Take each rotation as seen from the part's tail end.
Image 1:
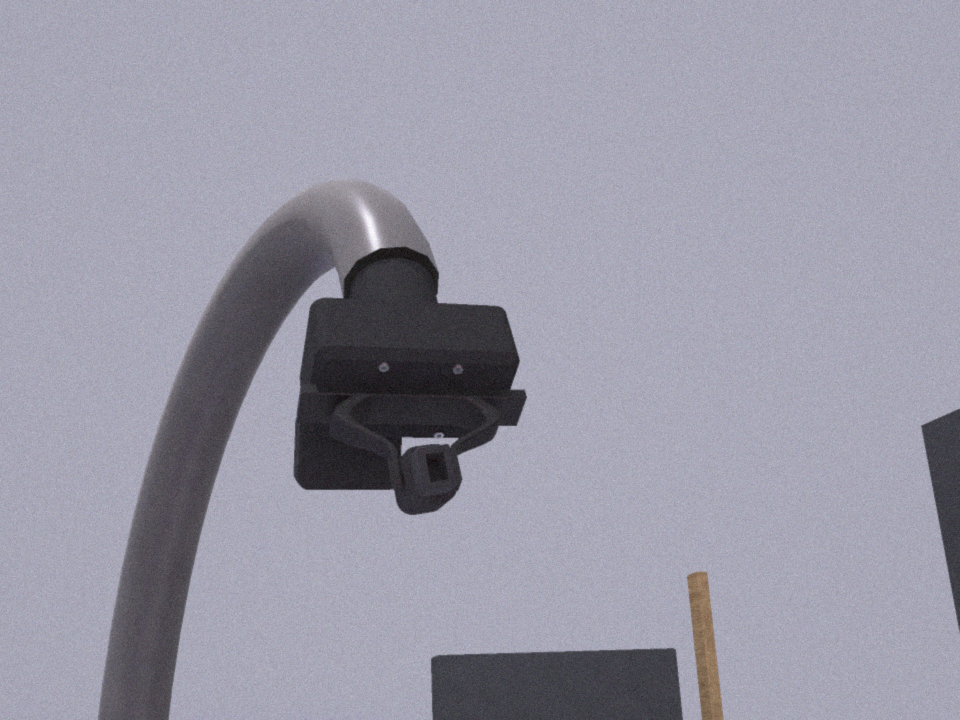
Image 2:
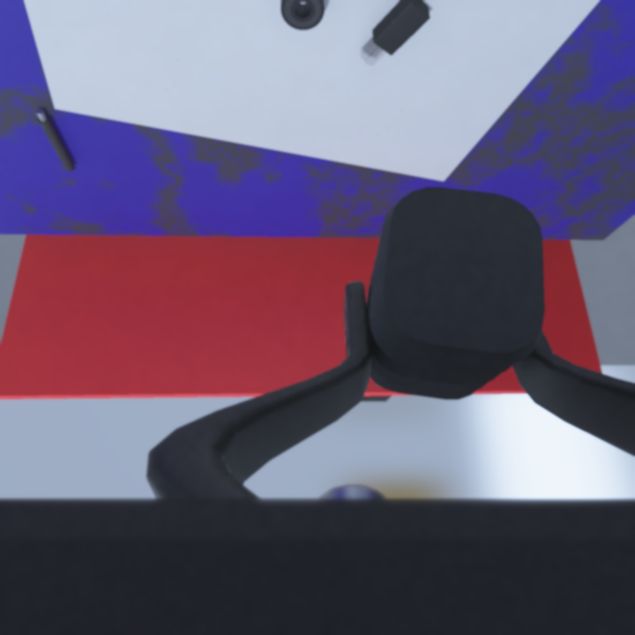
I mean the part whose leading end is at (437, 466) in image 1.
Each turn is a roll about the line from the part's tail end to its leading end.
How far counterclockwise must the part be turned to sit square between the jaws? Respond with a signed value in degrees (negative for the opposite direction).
8
